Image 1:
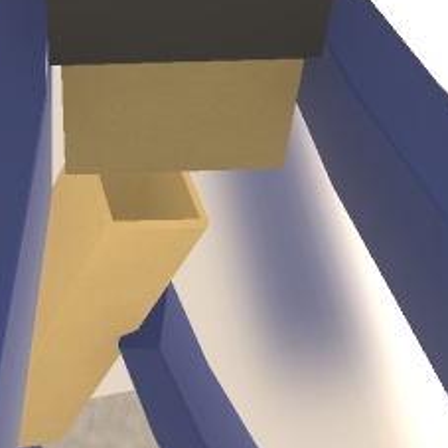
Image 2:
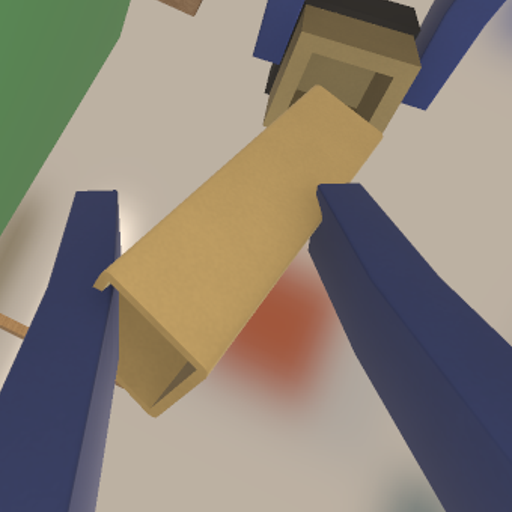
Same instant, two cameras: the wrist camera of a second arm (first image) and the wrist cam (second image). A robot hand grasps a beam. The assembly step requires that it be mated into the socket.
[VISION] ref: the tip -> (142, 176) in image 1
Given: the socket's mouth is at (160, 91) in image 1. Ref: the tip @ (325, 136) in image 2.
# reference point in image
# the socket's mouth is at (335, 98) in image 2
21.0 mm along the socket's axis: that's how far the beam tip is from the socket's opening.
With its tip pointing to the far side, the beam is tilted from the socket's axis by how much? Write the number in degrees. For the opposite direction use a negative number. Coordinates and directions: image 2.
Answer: 7
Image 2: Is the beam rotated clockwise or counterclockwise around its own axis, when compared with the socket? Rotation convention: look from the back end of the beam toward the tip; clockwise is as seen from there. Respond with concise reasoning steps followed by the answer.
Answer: Across its tip, its midline runs from (293, 110) to (358, 162)
Matched to the socket, that would run from (289, 117) to (363, 156)
So it's rolled about 13° clockwise
Answer: Clockwise
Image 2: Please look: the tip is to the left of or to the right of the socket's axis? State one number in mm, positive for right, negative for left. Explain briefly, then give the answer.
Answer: Tip at (325, 136), socket at (335, 98)
Gap along the axis ≈ 21.0 mm
Pushed straight in, it lands at (327, 96)
Its miss has a component of 8.5 px left
Scale that way ≈ 3.84 px/mm
Offset = 8.5 / 3.84 = 2.2 mm
Answer: -2.2
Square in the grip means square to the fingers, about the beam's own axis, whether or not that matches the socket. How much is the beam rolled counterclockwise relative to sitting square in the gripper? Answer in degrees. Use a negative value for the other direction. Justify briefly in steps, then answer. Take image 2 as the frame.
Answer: Across its tip, its midline runs from (293, 110) to (358, 162)
Square in the fingers, that would run from (287, 126) to (367, 146)
So it's rolled about 29° clockwise
Answer: -29
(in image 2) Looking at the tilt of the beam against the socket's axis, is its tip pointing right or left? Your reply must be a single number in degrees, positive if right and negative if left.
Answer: 19
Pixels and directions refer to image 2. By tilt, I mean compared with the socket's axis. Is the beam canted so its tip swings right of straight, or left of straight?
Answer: Right
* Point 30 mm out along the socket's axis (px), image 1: (153, 209)
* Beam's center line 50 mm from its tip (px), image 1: (55, 326)
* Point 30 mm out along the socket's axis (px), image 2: (334, 158)
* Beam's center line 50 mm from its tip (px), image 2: (229, 240)
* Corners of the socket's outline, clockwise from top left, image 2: (312, 52), (393, 77), (357, 142), (283, 118)
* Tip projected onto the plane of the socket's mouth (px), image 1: (146, 90)
